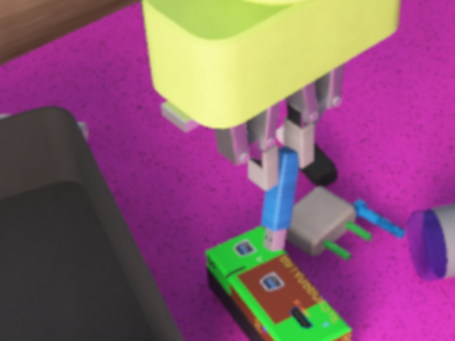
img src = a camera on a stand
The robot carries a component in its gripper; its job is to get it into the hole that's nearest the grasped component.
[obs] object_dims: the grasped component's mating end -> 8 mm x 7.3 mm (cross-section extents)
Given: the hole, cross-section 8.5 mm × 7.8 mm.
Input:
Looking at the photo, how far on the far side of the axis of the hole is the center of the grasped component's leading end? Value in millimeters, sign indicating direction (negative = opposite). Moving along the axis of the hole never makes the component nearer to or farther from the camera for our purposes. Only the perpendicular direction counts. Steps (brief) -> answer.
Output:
Tip at (272, 247), hole at (271, 282)
Gap along the axis ≈ 23.2 mm
Pushed straight in, it lands at (273, 278)
Its miss has a component of 4.2 px away from the camera
Scale that way ≈ 1.5 px/mm
Offset = 4.2 / 1.5 = 2.8 mm
So: 2.8
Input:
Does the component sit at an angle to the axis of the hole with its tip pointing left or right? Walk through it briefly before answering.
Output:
Tip at (272, 247)
50 mm back along its center line: (285, 152)
If it were straight, that would be at (270, 173)
The difference has a component of 16.2 px right
At about 2.17 px/mm, that's 16.2 / 2.17 = 7.5 mm
Its top leans asin(7.5 / 50) = 9° that way, so its tip points left
So: left
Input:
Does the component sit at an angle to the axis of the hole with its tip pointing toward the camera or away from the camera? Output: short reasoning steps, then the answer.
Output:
Tip at (272, 247)
50 mm back along its center line: (285, 152)
If it were straight, that would be at (270, 173)
The difference has a component of 26.6 px away from the camera
At about 1.48 px/mm, that's 26.6 / 1.48 = 18.0 mm
Its top leans asin(18.0 / 50) = 21° that way, so its tip points toward the camera
So: toward
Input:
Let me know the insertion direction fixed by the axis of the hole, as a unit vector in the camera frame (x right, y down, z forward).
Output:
[0.01, 0.66, 0.75]
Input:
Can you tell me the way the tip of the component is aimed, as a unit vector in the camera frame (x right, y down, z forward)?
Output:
[-0.13, 0.88, 0.46]
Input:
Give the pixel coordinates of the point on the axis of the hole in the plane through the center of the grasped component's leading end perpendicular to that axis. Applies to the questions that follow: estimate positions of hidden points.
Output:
(270, 251)
